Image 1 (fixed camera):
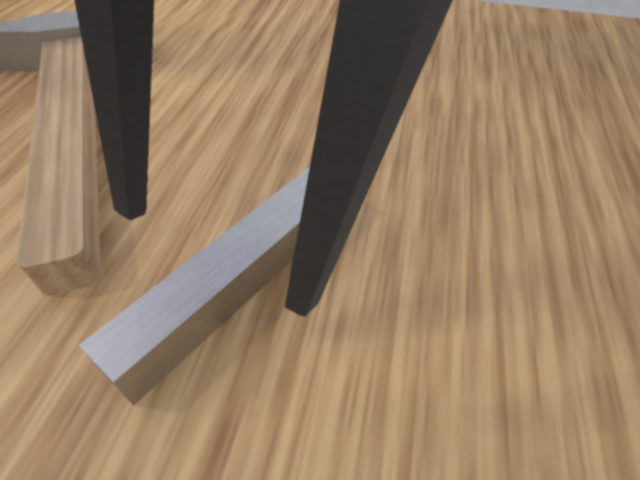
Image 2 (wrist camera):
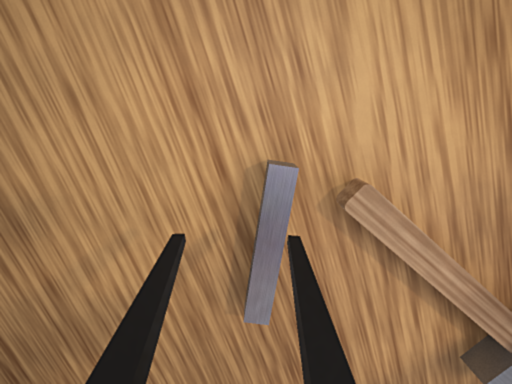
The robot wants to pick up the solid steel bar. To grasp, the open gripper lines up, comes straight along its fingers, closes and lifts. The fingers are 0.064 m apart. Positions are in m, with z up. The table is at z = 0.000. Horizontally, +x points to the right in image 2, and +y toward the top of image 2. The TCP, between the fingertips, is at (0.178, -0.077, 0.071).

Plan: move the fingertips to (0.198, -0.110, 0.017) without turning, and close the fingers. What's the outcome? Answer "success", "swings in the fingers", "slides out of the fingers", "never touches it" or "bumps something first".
success
